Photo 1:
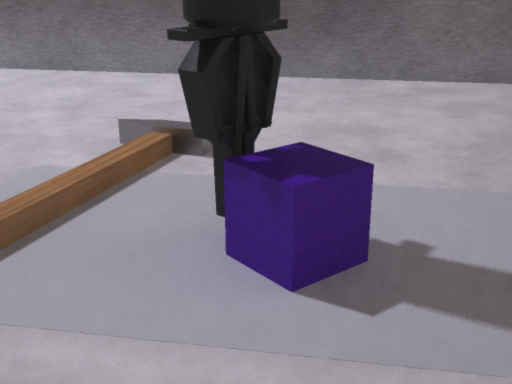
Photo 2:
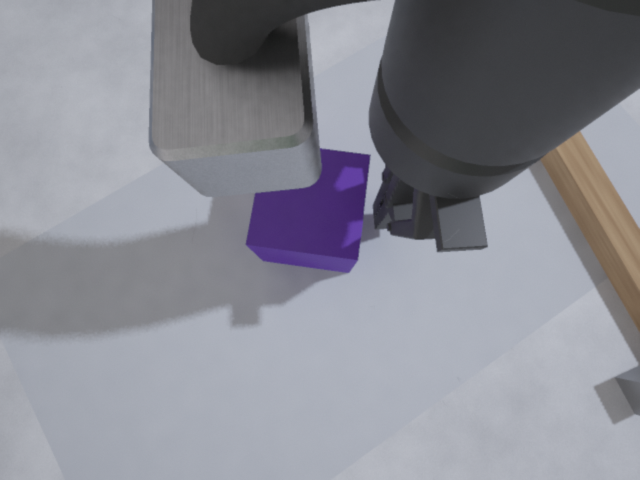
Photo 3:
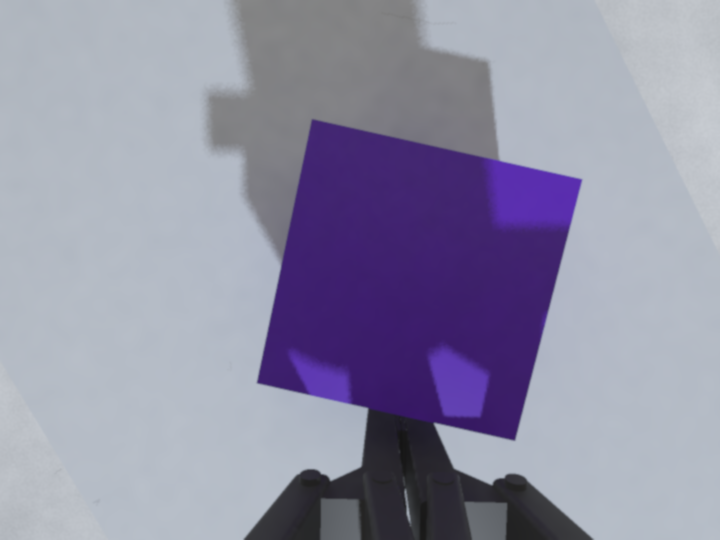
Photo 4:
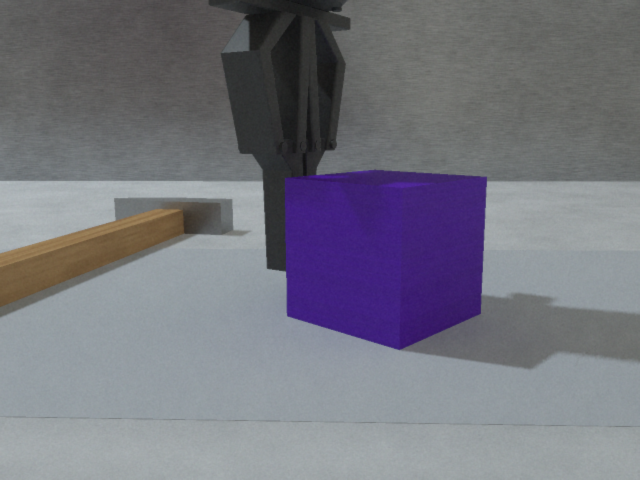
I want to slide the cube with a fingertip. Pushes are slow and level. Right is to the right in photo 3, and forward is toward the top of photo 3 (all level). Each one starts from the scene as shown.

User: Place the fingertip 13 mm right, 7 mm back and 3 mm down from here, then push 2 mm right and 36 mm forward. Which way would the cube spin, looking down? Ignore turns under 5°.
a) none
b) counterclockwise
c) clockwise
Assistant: b

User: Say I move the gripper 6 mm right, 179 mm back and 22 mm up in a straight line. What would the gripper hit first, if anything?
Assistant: Nothing

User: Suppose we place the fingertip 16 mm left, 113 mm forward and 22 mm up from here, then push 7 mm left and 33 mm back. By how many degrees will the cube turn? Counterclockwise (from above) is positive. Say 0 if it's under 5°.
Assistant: 15

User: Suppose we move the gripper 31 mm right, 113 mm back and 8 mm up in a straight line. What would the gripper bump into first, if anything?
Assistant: Nothing

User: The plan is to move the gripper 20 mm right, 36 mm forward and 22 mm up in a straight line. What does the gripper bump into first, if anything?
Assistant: The cube

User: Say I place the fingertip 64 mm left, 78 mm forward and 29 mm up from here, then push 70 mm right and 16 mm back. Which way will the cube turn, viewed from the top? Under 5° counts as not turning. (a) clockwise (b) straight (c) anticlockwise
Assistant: a

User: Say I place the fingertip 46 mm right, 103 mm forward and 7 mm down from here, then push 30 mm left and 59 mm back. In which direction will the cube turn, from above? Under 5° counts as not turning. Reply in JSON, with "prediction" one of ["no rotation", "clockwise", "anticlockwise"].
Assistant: {"prediction": "clockwise"}

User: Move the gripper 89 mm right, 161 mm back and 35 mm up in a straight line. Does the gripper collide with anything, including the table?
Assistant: No
